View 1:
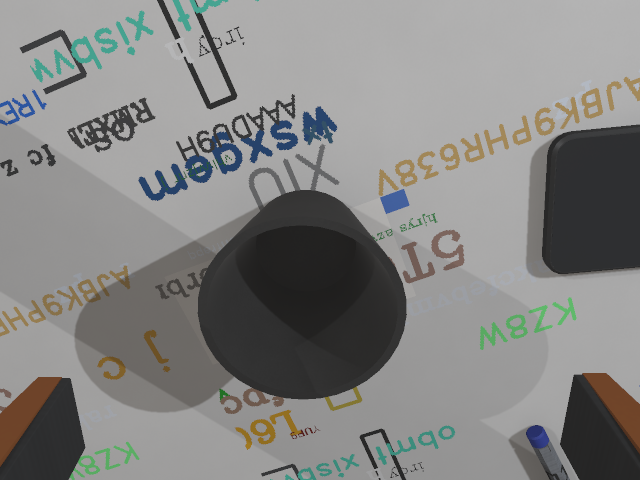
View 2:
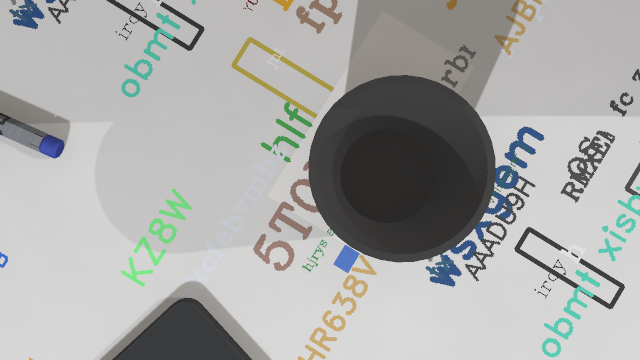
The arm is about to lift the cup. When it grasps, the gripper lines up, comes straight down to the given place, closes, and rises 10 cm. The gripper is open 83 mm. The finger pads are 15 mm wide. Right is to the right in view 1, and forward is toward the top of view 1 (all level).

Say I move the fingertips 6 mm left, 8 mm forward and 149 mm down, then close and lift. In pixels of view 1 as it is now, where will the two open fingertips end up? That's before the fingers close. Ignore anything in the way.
(203, 153) and (406, 151)

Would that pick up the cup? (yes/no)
no
